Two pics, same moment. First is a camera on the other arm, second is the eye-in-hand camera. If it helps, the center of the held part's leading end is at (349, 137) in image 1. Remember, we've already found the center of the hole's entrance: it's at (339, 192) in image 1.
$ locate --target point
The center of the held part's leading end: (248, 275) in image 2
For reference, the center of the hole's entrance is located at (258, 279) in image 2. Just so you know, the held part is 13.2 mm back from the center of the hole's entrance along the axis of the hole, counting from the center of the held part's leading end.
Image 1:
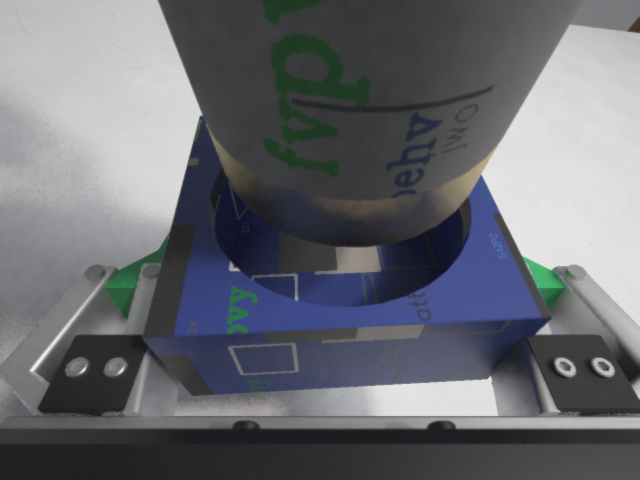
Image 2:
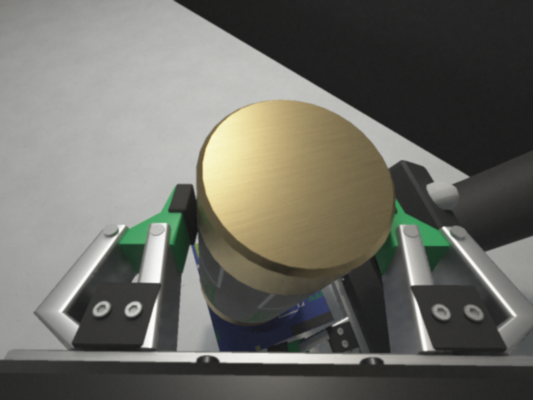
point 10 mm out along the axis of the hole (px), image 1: (341, 162)
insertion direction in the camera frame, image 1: [-0.01, 0.63, 0.78]
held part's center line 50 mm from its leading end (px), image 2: (260, 251)
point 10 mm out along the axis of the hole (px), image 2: (257, 276)
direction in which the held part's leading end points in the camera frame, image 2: [-0.18, 0.46, 0.87]
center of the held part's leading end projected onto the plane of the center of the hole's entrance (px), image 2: (249, 279)
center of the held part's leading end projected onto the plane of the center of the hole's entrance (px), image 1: (346, 177)
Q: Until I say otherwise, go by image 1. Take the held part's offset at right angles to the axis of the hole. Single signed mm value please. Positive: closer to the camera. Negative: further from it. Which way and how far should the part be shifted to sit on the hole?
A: 6.0
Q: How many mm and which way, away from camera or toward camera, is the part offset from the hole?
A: 6.0 mm away from the camera.
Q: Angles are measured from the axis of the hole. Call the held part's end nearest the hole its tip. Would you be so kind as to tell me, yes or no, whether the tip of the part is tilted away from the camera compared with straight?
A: Yes
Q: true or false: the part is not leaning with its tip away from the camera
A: false
